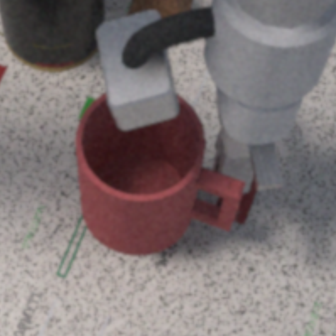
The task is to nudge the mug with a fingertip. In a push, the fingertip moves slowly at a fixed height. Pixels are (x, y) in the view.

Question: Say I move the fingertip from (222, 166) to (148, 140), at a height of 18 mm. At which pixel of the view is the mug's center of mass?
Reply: (147, 182)

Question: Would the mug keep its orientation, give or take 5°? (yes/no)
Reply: no
